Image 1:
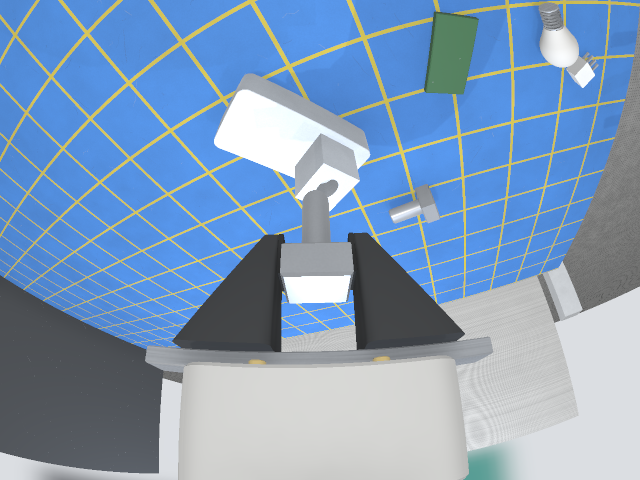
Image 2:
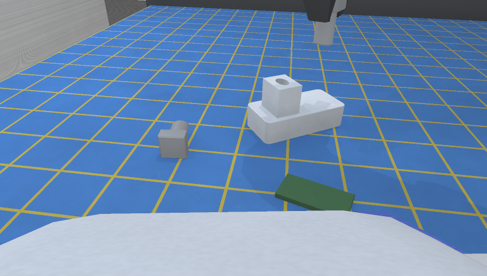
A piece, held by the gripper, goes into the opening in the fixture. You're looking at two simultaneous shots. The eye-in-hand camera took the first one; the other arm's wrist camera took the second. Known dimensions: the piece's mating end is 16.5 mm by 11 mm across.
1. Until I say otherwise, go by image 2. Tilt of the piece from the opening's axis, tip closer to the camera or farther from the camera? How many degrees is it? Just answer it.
closer, 2.2°

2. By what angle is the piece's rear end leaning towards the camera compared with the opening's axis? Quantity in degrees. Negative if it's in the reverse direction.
-2.2
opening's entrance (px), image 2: (282, 81)
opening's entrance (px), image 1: (326, 189)

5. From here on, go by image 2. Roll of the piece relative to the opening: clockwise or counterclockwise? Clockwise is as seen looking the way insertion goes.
counterclockwise

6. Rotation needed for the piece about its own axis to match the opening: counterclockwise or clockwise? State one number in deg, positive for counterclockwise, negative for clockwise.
-33.3
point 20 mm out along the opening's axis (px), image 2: (284, 61)

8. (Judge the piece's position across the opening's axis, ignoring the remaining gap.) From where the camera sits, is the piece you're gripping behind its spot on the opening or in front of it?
In front

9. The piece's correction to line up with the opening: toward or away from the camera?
Away

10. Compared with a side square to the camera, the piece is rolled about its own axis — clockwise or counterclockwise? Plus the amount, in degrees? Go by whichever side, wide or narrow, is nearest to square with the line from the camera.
clockwise, 17.1°
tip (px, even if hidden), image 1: (315, 201)
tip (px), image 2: (322, 44)
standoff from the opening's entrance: 3.9 cm
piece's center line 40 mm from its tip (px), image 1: (317, 289)
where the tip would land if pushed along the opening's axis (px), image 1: (312, 146)

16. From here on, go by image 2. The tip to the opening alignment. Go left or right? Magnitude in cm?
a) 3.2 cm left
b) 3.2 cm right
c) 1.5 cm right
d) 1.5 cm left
a

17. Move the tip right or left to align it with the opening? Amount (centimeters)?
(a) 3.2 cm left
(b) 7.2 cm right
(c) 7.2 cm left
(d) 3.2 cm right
a
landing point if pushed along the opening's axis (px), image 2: (316, 86)
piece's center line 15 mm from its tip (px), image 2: (325, 25)
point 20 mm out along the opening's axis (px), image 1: (329, 215)

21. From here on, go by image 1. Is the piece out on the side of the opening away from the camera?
No

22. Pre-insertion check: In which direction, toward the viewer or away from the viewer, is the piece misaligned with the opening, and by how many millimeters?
Toward the viewer, 31 mm
